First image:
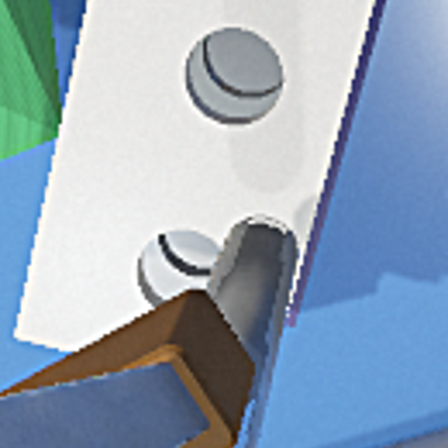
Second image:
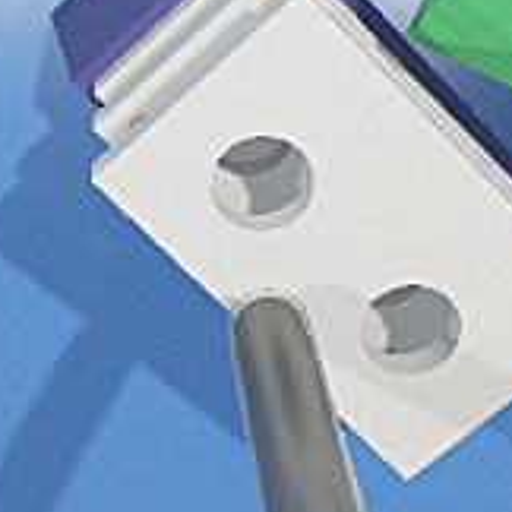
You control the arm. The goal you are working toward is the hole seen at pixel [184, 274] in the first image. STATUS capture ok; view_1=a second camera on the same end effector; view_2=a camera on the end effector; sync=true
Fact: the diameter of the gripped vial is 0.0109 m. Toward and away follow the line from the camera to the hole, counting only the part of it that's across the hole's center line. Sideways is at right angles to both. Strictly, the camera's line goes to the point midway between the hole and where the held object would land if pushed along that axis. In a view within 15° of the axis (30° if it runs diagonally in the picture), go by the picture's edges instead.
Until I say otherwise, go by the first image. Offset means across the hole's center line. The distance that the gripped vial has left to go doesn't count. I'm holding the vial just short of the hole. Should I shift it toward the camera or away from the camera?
I should shift it away from the camera.
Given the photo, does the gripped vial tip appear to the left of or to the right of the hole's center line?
right
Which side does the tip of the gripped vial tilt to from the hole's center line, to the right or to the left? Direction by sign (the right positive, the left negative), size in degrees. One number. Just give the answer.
0.0
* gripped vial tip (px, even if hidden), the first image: [261, 250]
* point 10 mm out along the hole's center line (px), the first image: [174, 296]
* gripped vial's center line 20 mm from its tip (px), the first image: [247, 296]
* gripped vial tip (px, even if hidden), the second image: [267, 321]
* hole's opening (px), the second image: [262, 184]
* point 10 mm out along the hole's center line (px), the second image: [270, 214]
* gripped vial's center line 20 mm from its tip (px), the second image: [286, 403]
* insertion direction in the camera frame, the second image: [0.04, -0.30, 0.95]
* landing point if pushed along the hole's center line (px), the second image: [258, 281]
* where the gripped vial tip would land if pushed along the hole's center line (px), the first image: [268, 228]
